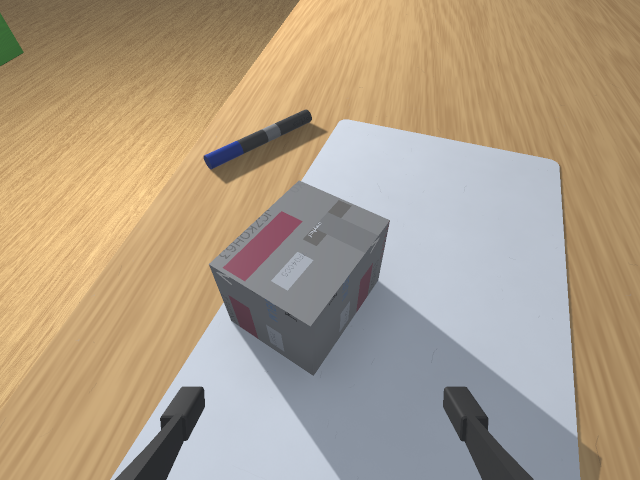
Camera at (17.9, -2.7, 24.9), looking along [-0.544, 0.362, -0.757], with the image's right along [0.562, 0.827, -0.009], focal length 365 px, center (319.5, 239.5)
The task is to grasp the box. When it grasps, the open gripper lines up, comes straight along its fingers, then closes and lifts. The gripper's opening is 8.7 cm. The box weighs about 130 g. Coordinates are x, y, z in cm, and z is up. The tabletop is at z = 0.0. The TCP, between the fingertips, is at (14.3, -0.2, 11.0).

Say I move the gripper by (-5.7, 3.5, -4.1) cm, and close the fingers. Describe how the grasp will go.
It slips out as the fingers close.
